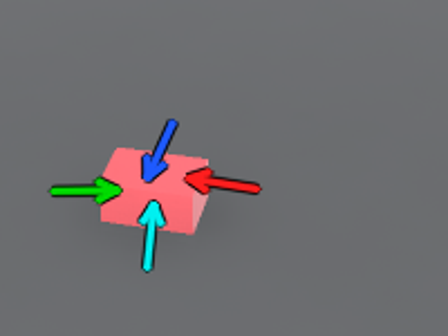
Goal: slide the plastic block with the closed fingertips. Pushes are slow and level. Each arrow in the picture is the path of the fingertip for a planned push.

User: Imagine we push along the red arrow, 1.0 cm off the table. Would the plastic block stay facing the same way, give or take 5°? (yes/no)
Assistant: no
